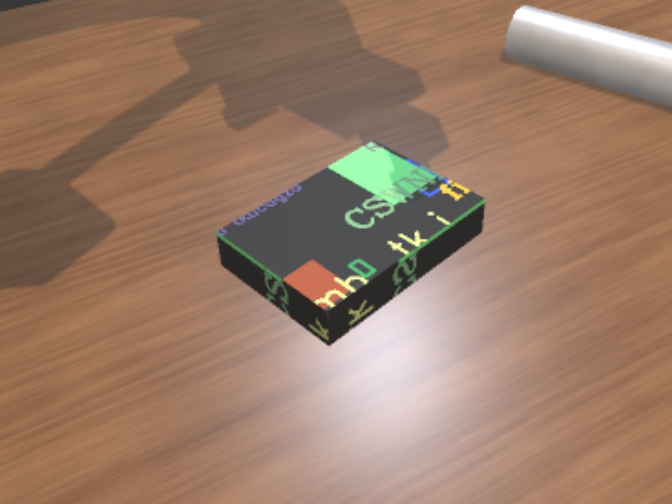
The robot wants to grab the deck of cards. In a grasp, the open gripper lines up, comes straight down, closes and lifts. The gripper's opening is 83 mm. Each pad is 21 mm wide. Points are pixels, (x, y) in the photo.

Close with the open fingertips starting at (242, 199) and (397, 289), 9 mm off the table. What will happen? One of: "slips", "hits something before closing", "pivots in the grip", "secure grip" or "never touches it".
secure grip
